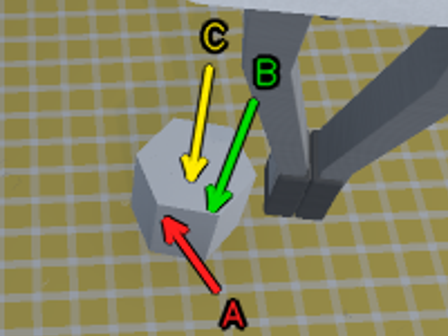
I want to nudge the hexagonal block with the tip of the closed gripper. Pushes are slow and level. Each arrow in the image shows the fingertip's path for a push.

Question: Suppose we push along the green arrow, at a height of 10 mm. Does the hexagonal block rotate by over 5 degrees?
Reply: Yes.
